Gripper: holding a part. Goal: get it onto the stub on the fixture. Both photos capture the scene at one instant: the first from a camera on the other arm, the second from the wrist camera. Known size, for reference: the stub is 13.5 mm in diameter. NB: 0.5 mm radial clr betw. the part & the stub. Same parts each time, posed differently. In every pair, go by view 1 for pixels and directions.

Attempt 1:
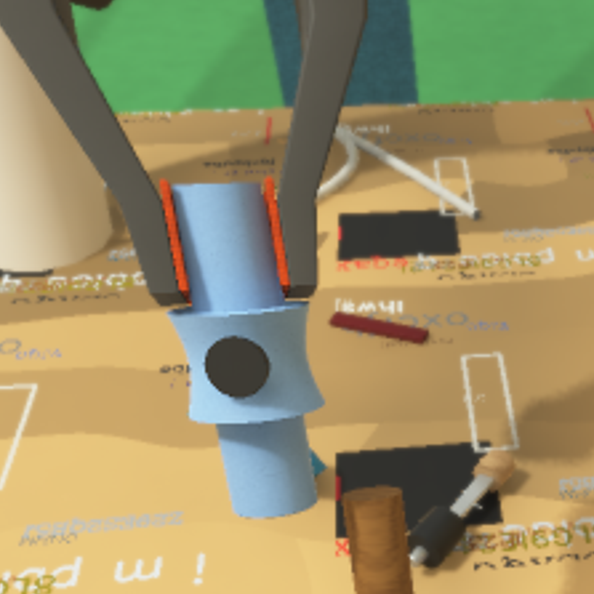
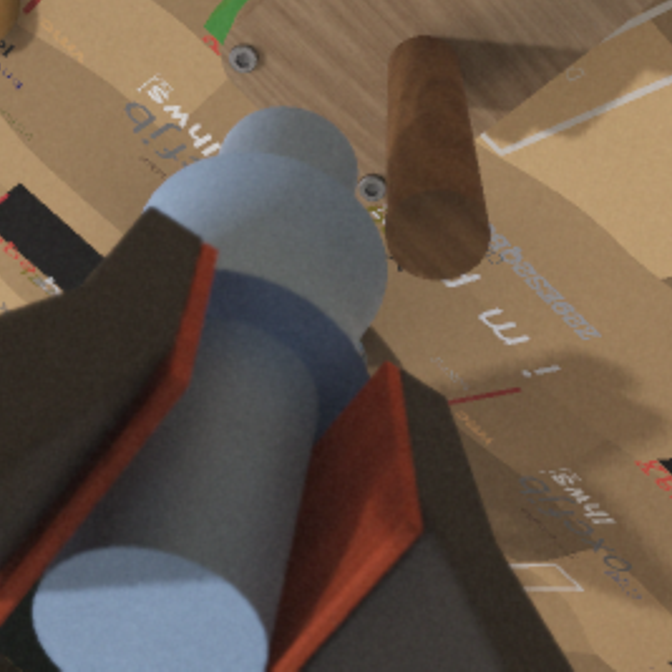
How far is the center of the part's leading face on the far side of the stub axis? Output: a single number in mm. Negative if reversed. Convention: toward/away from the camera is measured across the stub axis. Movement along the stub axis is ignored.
-4.8
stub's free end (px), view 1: (371, 493)
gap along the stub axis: 0.7 mm

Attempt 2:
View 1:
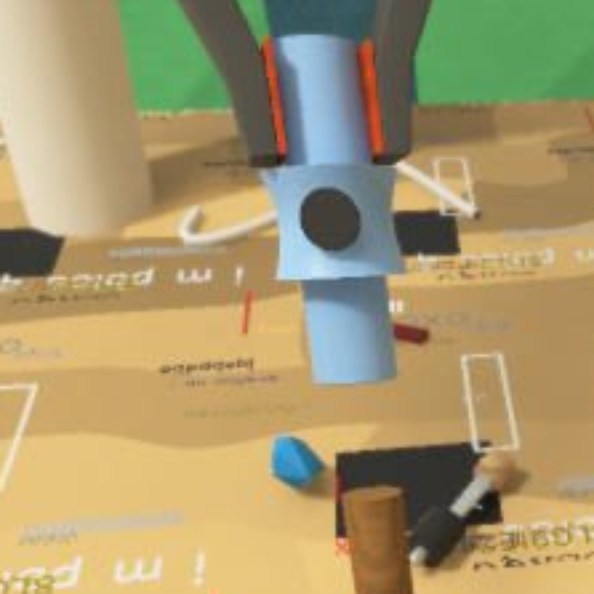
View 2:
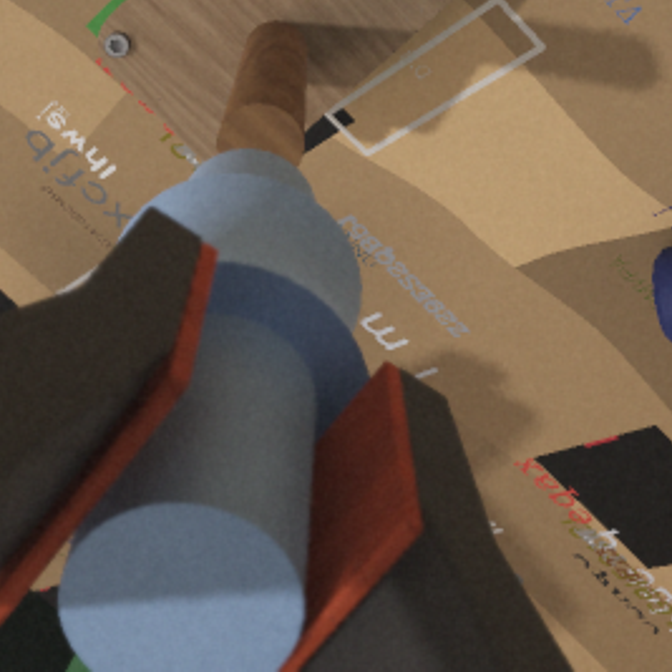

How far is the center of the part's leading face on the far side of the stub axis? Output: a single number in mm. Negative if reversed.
-0.2
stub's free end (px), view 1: (371, 493)
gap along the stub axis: 25.5 mm
